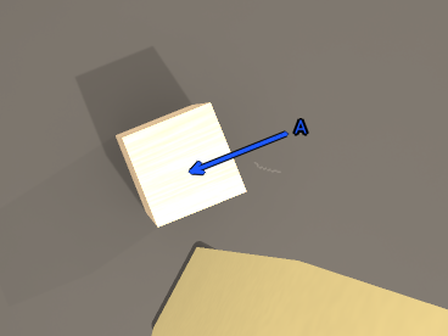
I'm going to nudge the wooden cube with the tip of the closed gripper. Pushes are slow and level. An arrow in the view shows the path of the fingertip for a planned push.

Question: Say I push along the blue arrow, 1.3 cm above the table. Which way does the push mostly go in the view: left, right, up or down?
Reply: left

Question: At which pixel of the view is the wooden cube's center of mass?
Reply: (176, 161)

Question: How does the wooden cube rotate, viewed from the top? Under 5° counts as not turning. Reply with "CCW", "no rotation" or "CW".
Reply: CW
